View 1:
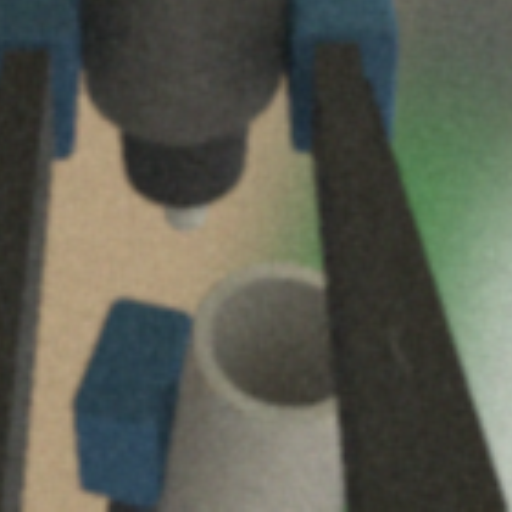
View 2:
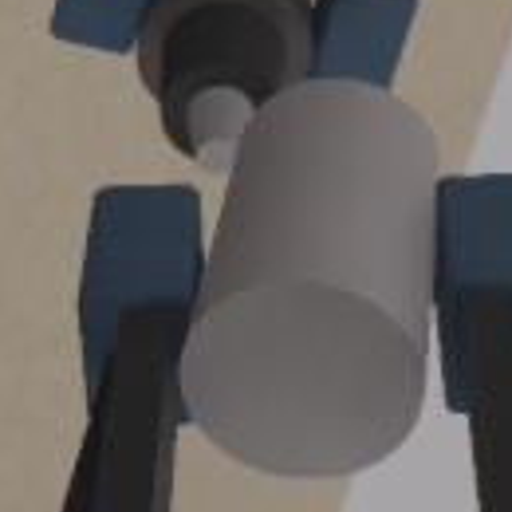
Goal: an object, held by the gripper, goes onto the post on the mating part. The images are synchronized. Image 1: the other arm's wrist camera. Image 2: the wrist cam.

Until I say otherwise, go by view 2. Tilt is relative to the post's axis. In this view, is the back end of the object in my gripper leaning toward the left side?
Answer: Yes

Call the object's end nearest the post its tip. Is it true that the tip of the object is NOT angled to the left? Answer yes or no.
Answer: yes

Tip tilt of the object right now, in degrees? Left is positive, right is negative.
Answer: -6.8°

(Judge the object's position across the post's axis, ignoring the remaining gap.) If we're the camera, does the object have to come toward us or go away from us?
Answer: away from us

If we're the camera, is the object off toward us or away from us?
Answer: toward us

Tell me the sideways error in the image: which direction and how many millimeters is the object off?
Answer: Right, 11.3 mm

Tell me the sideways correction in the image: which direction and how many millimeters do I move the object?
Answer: Left, 11.3 mm

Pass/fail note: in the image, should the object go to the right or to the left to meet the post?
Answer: To the left
